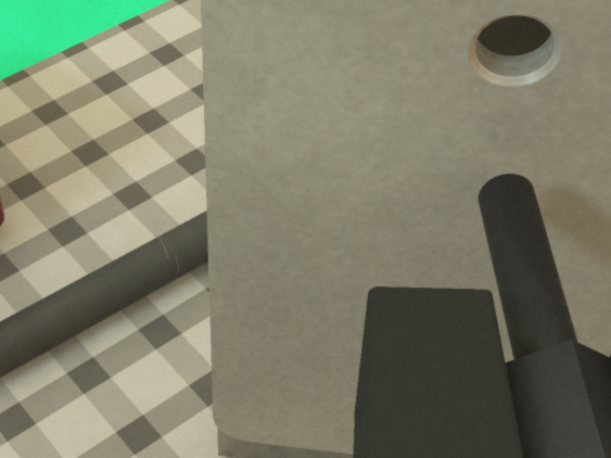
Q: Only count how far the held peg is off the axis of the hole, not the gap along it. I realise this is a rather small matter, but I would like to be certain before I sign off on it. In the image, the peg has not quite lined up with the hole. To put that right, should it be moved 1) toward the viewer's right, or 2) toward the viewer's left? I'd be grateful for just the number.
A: 1
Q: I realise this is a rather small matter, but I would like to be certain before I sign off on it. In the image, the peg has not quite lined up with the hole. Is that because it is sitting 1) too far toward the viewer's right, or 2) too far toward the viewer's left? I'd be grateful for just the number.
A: 2
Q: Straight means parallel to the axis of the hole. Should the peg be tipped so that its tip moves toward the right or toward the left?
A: Its tip should move toward the right.
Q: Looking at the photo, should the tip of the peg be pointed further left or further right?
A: It should be pointed further right.
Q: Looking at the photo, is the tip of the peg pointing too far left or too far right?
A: It's pointing too far left.
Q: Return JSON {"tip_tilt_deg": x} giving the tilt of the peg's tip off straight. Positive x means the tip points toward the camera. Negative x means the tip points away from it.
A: {"tip_tilt_deg": -8}
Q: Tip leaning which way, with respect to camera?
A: Away from the camera.
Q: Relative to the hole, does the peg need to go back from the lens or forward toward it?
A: Forward toward the lens, 12.3 mm.
